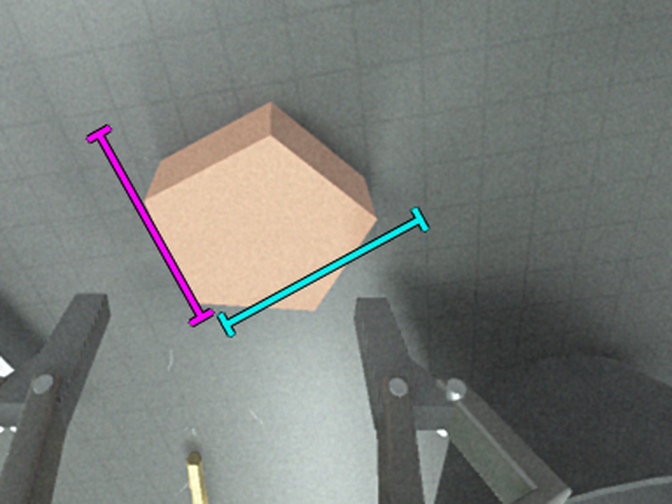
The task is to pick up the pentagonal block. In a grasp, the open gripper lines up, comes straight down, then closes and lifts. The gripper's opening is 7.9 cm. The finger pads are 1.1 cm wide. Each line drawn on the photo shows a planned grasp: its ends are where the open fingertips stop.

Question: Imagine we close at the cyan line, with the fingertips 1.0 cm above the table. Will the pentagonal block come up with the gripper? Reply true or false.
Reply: false
